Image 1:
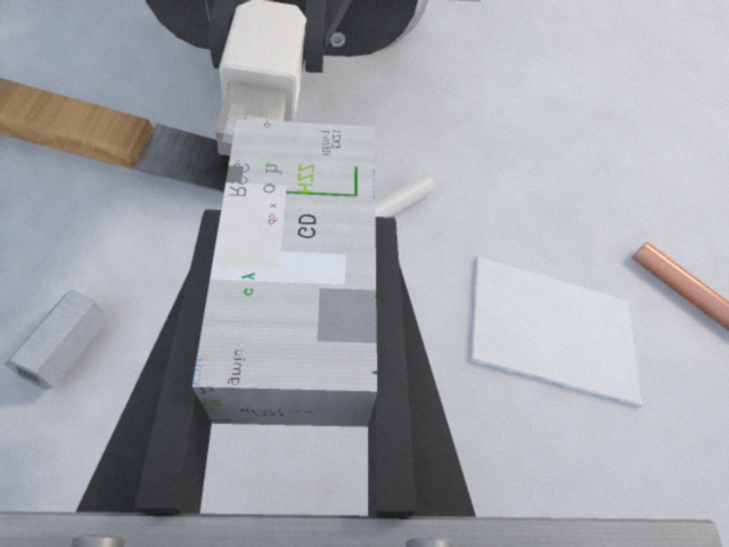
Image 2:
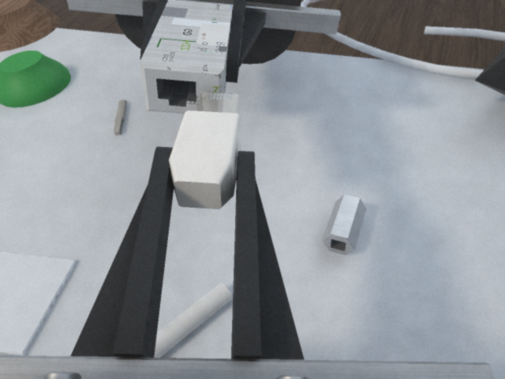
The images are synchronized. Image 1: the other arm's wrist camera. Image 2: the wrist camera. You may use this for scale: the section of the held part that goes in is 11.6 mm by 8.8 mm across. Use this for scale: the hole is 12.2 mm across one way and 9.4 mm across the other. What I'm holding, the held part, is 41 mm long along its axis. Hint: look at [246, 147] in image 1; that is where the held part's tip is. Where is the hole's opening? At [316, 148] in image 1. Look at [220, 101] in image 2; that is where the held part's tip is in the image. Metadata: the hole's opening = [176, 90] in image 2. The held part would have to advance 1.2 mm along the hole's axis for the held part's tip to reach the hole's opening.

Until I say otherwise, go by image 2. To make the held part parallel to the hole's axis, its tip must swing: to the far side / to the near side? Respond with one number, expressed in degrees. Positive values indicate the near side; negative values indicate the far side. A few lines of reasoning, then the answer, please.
Tip at [220, 101]
30 mm back along its center line: [205, 164]
If it were straight, that would be at [212, 164]
The difference has a component of 1.5 px to the far side
At about 2.85 px/mm, that's 1.5 / 2.85 = 0.5 mm
Its tail end leans asin(0.5 / 30) = 1° that way, so its tip points to the near side
=> -1

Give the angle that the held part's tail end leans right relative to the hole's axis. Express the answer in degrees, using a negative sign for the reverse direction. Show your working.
Tip at [220, 101]
30 mm back along its center line: [205, 164]
If it were straight, that would be at [212, 164]
The difference has a component of 6.2 px left
At about 3.84 px/mm, that's 6.2 / 3.84 = 1.6 mm
Its tail end leans asin(1.6 / 30) = 3° that way, so its tip points right
=> -3
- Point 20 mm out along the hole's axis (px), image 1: [320, 79]
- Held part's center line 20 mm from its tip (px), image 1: [261, 80]
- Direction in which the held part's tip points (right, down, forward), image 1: [-0.06, 0.85, -0.52]
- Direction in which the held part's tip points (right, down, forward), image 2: [0.07, -0.71, 0.70]
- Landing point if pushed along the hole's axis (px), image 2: [221, 99]
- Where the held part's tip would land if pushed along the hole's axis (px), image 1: [245, 151]
